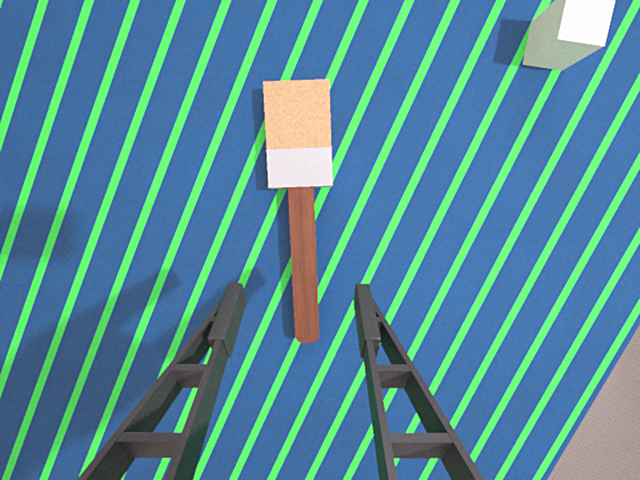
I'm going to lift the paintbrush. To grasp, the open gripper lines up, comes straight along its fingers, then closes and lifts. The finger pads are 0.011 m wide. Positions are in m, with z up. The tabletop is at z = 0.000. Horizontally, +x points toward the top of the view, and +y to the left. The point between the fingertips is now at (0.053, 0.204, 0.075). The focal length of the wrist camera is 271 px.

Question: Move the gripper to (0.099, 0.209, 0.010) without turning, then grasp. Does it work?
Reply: Yes

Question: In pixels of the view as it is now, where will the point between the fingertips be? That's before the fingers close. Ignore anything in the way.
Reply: (298, 203)

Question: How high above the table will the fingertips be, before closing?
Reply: 0.010 m

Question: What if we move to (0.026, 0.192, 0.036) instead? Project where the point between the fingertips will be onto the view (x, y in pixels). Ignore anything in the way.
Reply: (321, 315)
